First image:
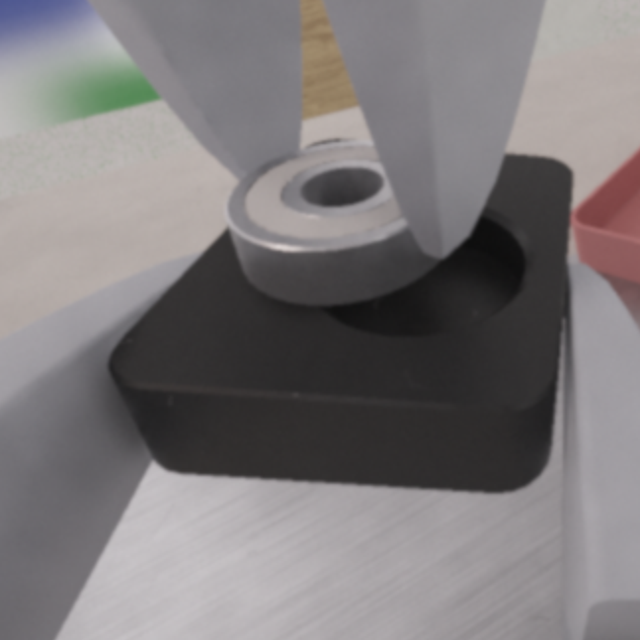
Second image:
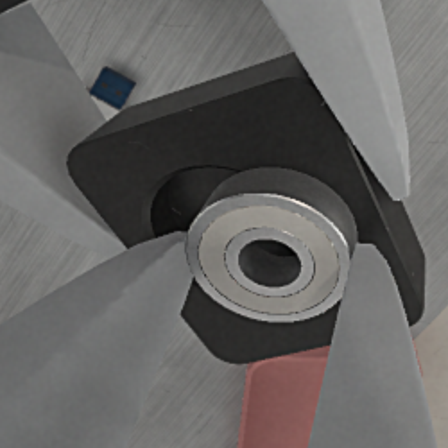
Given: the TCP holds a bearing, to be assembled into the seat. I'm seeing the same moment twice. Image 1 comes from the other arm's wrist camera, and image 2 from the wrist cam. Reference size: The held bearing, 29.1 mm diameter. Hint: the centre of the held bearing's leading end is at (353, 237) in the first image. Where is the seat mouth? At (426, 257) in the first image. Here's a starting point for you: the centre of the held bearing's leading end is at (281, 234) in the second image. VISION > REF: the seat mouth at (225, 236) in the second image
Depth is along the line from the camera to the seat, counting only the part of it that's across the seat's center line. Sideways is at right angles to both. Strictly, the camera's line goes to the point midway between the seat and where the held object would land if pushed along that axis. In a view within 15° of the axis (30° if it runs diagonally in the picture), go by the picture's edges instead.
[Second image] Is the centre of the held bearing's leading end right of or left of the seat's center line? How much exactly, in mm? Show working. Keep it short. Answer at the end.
Leading end at (281, 234), seat at (225, 236)
Gap along the axis ≈ 0.9 mm
Pushed straight in, it lands at (282, 231)
Its miss has a component of 48.5 px right
Scale that way ≈ 5.35 px/mm
Offset = 48.5 / 5.35 = 9.1 mm
=> Right, 9.1 mm

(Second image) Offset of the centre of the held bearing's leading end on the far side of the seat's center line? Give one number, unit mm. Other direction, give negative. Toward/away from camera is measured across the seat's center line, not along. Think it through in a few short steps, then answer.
The second image: leading end at (281, 234), seat at (225, 236)
The first image: leading end at (353, 237), seat at (426, 257)
Let g be the gap along the axis, d the offset away from the second image's camera, and s the offset to the right in the second image
s ≈ 9.1 mm
In the second image it looks -4.9 mm out along the axis: 0.67 g + 0.74 d - 0.05 s = -4.9
In the first image it looks -10.1 mm across the axis (right is positive): 0.91 d - 0.42 s = -10.1
Solving: g = 1.0 mm, d = -6.9 mm
=> -6.9
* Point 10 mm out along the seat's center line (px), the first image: (421, 200)
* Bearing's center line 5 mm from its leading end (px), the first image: (347, 209)
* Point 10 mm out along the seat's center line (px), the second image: (206, 270)
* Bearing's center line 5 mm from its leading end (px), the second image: (275, 250)
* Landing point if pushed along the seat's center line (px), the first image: (354, 242)
